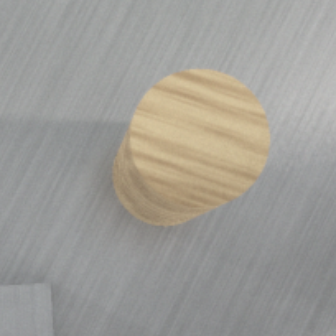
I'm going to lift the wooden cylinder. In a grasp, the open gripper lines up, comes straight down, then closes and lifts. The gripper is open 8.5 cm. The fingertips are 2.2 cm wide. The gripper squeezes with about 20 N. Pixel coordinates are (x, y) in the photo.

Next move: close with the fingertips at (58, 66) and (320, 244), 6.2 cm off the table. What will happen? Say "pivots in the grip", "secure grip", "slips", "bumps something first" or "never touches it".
secure grip
